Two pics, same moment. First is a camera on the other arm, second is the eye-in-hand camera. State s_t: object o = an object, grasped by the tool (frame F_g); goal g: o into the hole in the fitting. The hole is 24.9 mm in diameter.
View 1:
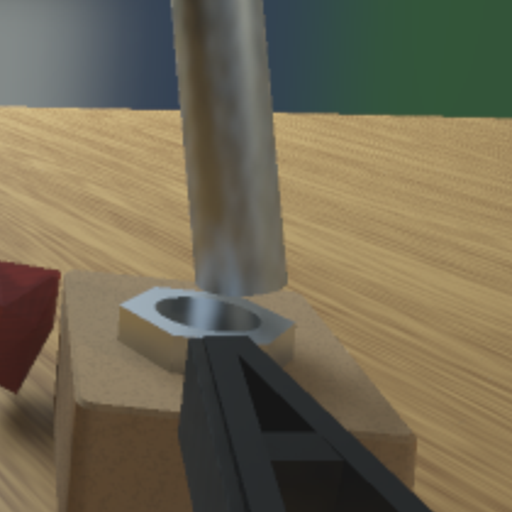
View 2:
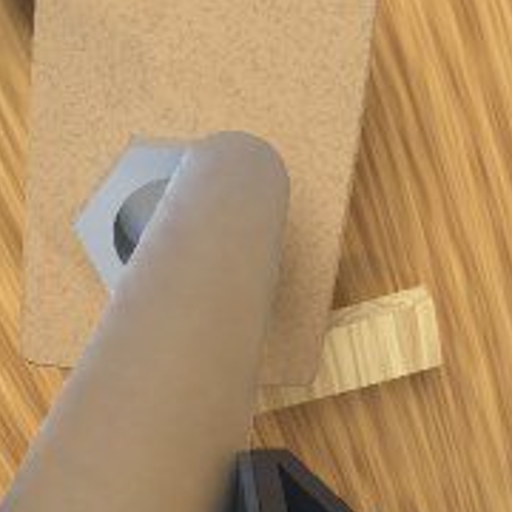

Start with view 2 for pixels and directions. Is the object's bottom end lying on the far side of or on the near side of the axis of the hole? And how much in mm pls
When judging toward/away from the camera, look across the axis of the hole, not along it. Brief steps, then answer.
View 2: leading end at (232, 185), hole at (174, 235)
View 1: leading end at (241, 281), hole at (207, 313)
Let g be the gap along the axis, d the offset away from view 2's camera, and s the offset to the right in view 2
s ≈ 12.2 mm
In view 2 it looks -9.5 mm out along the axis: 0.4 g + 0.92 d - 0.07 s = -9.5
In view 1 it looks 8.6 mm out along the axis: 0.96 g - 0.27 d + 0.1 s = 8.6
Solving: g = 4.5 mm, d = -11.4 mm
Answer: 11.4 mm to the near side
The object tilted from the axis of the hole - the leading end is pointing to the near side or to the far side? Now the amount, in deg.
1 deg to the far side
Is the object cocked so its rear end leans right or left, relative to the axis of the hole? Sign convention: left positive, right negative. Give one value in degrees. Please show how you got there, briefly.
Leading end at (232, 185)
50 mm back along its center line: (194, 301)
If it were straight, that would be at (251, 306)
The difference has a component of 56.7 px left
At about 6.94 px/mm, that's 56.7 / 6.94 = 8.2 mm
Its rear end leans asin(8.2 / 50) = 9° that way, so its leading end points right
Answer: 9
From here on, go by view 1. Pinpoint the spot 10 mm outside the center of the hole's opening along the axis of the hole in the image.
(210, 271)
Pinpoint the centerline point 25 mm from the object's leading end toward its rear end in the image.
(232, 180)
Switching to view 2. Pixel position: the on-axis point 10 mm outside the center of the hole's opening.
(174, 255)
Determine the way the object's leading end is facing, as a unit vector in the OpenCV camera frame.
[0.23, -0.27, 0.94]
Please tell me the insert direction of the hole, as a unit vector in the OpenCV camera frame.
[0.07, -0.28, 0.96]
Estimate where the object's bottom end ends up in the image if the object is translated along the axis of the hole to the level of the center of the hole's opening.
(231, 177)
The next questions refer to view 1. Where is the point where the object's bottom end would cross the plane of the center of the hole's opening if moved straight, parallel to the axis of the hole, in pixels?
(239, 300)
